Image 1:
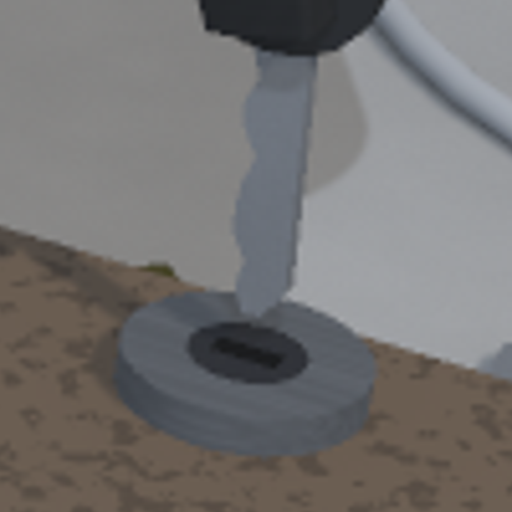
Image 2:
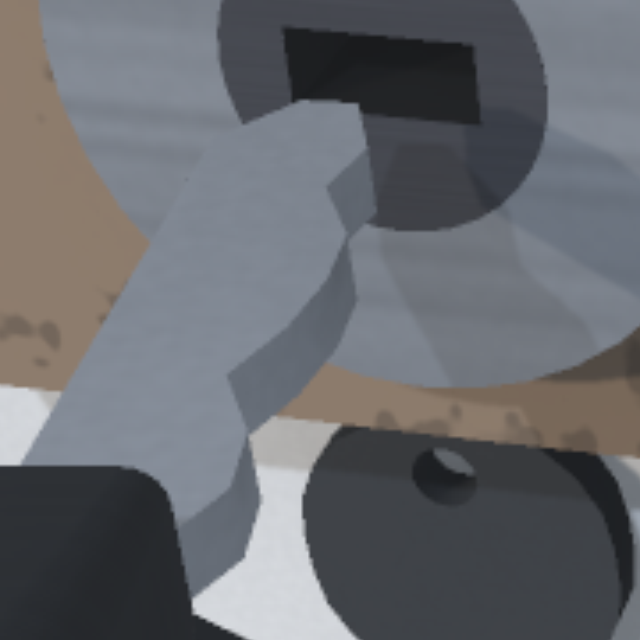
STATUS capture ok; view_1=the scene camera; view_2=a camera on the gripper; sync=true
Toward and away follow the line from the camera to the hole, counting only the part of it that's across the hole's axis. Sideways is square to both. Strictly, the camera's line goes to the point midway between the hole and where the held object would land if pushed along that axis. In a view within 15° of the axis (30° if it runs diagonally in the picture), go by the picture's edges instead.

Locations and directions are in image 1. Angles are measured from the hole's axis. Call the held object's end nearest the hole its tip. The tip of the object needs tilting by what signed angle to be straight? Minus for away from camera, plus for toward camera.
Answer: -4°
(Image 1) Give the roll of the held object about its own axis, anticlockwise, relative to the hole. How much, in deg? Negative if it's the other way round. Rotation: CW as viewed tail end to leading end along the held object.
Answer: 0
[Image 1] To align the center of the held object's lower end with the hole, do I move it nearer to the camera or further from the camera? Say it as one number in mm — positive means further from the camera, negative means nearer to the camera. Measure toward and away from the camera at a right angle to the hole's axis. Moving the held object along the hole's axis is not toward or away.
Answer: 0.1
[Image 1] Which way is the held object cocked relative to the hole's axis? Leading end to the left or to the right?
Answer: right
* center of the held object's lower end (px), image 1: (255, 310)
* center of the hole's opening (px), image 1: (247, 353)
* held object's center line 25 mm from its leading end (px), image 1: (279, 82)
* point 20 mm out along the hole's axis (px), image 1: (278, 180)
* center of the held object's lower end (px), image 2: (335, 134)
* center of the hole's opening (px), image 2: (382, 76)
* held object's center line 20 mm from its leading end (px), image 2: (165, 460)
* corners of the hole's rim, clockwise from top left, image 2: (281, 25), (474, 44), (481, 125), (293, 107)
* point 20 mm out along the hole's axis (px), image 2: (175, 349)
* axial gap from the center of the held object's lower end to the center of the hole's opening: 5.1 mm
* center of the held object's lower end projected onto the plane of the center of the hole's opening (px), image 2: (381, 73)
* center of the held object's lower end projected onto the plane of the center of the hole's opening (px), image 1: (247, 353)
